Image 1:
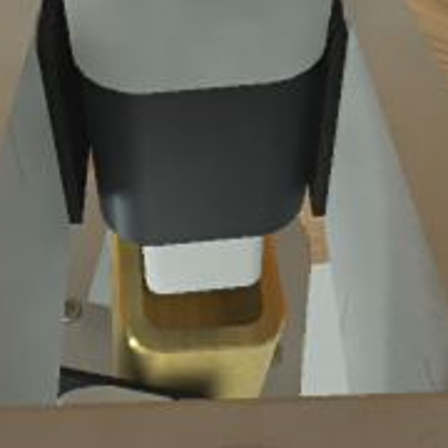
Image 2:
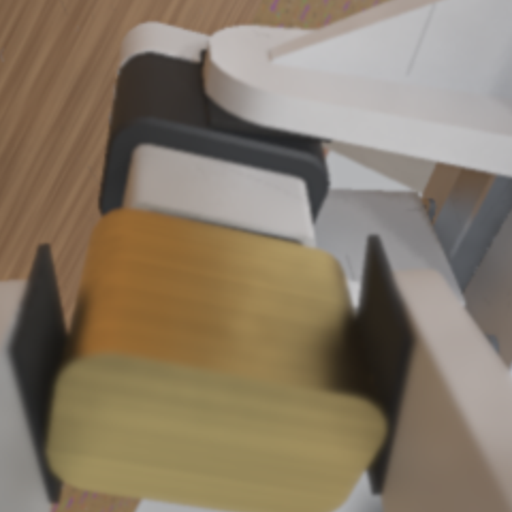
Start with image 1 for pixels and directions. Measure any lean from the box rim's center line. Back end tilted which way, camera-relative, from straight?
Away from the camera.
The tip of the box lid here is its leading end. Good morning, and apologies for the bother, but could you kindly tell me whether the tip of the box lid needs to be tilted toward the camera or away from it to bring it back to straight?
Away
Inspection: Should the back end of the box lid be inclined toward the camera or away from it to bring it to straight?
The back end should be inclined 1.6° toward the camera.
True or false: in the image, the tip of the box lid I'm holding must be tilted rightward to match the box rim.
False
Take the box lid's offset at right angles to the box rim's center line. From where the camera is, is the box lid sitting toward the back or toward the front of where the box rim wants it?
back
